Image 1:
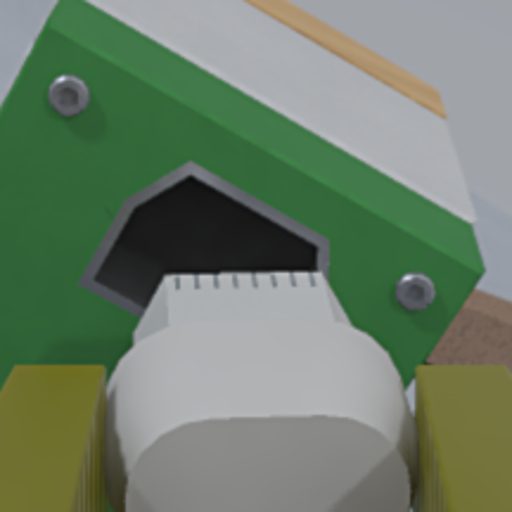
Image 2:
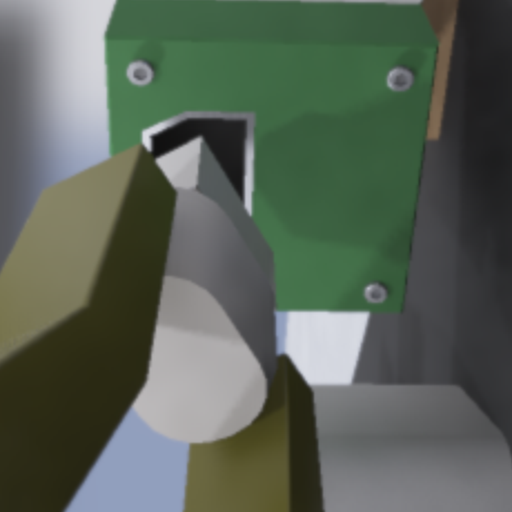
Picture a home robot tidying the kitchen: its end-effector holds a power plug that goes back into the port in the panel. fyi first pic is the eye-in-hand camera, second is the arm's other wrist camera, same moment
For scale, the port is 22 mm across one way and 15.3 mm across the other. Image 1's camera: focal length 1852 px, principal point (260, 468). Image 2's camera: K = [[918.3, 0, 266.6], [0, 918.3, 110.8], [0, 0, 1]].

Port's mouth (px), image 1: (218, 270)
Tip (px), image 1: (243, 342)
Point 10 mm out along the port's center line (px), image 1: (215, 302)
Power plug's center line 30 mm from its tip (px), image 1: (265, 484)
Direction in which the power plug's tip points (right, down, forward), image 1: [-0.07, -0.45, 0.89]
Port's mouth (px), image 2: (198, 177)
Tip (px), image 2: (194, 217)
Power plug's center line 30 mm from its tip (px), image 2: (181, 345)
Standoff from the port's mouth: 16 mm
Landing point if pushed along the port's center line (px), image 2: (199, 159)
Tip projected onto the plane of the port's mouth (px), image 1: (246, 288)
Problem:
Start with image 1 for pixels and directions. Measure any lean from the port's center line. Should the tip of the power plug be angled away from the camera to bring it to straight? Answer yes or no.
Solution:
yes
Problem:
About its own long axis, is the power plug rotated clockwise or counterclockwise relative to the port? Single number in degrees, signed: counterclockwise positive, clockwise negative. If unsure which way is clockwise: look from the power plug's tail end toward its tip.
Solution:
30.2
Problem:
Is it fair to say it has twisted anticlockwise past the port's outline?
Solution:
Yes
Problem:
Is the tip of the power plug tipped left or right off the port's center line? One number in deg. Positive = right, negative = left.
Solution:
-4.9
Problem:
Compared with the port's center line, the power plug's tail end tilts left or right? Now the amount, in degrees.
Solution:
Right, 4.9 degrees
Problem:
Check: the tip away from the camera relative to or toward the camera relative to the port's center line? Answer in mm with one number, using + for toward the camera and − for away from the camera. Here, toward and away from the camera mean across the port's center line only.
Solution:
-2
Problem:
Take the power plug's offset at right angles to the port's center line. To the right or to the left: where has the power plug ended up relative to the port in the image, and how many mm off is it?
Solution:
To the right, 3 mm
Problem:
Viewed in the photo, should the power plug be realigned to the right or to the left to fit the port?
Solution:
Left
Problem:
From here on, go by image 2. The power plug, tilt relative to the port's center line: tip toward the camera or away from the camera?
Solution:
Away
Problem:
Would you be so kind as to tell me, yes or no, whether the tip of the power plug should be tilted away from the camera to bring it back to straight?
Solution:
No
